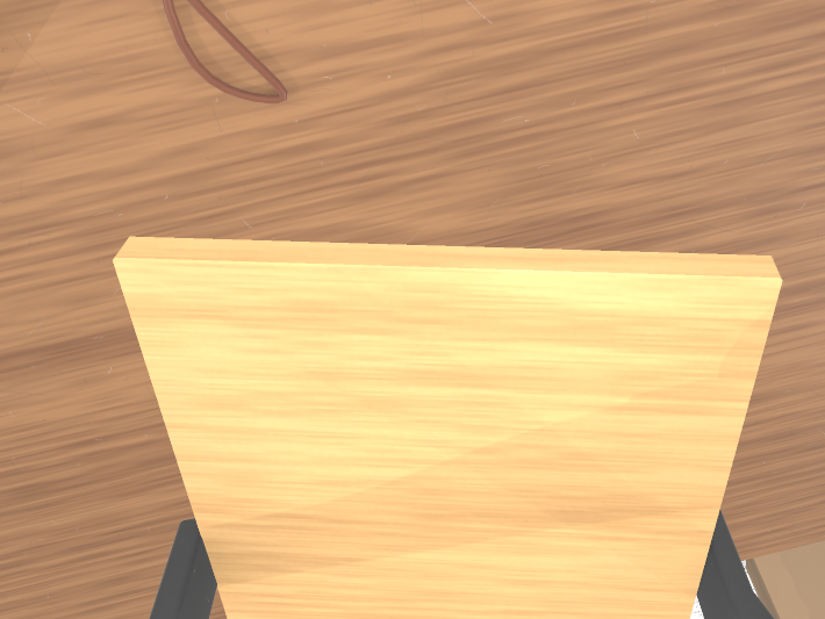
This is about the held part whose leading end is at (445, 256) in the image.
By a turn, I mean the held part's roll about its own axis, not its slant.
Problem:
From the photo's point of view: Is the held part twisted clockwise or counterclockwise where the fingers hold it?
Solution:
clockwise
